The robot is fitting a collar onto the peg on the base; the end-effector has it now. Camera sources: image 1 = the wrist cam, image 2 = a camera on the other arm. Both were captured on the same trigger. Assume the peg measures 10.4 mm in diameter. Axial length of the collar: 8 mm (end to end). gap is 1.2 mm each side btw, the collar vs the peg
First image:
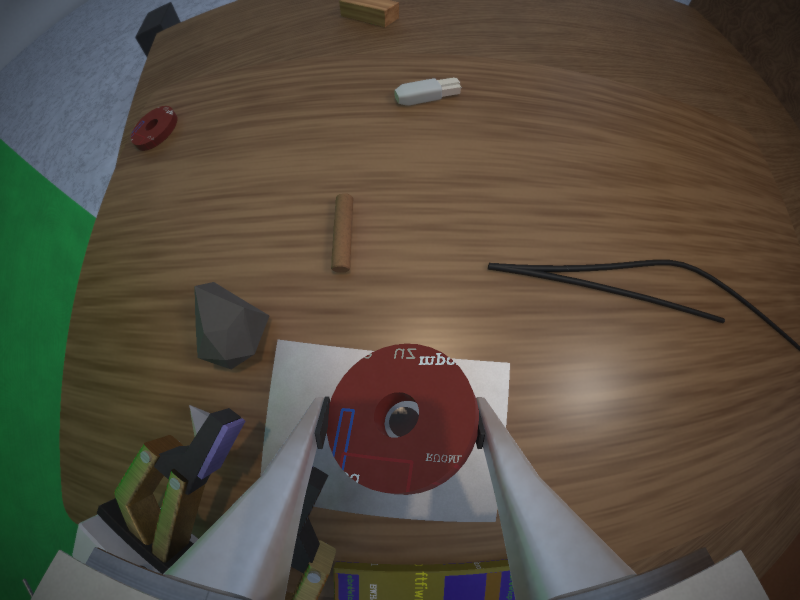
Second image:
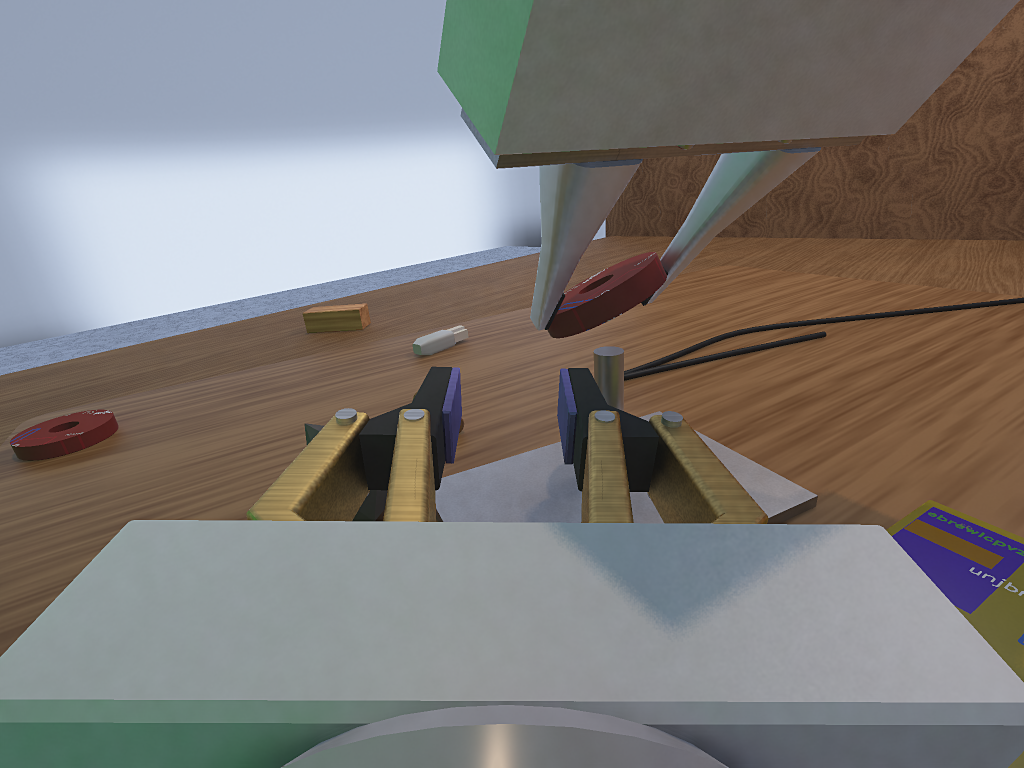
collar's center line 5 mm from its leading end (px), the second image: (599, 292)
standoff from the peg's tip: 0.0158 m
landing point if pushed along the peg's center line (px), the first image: (404, 419)
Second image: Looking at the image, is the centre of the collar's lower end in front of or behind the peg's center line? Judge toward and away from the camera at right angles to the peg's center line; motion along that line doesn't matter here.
behind
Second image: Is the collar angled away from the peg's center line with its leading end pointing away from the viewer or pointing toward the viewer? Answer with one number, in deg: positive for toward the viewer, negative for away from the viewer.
0
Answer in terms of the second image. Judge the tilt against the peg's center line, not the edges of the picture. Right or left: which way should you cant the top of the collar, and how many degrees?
Right, 25 degrees
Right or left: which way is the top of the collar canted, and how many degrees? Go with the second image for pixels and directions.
Left, 25 degrees
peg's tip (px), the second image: (608, 351)
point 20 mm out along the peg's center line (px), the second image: (608, 293)
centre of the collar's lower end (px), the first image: (405, 421)
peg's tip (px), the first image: (404, 422)
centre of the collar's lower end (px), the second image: (606, 305)
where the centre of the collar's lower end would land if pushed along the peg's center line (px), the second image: (606, 350)
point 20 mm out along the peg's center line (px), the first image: (405, 425)
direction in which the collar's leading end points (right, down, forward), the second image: [0.49, 0.83, 0.25]
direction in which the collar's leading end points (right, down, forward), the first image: [0.32, 0.53, 0.78]
